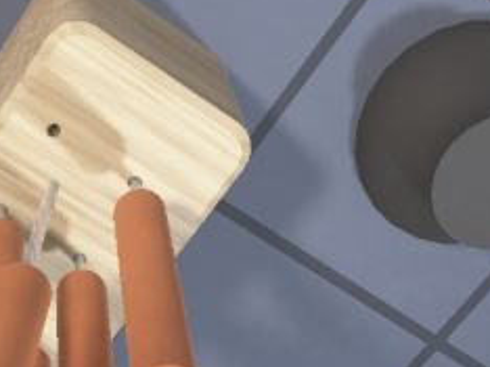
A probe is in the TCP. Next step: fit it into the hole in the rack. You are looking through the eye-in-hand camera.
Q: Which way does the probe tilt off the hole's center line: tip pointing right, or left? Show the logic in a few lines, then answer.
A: Tip at (55, 179)
50 mm back along its center line: (6, 334)
If it were straight, that would be at (59, 331)
The difference has a component of 52.8 px left
At about 8.39 px/mm, that's 52.8 / 8.39 = 6.3 mm
Its tail end leans asin(6.3 / 50) = 7° that way, so its tip points right
Answer: right

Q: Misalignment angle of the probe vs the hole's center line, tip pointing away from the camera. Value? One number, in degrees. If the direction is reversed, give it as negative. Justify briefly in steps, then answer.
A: Tip at (55, 179)
50 mm back along its center line: (6, 334)
If it were straight, that would be at (59, 331)
The difference has a component of 2.7 px farther from the camera
At about 7.61 px/mm, that's 2.7 / 7.61 = 0.4 mm
Its tail end leans asin(0.4 / 50) = 0° that way
Answer: 0
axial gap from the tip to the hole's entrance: 19.6 mm
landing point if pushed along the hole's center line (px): (54, 134)
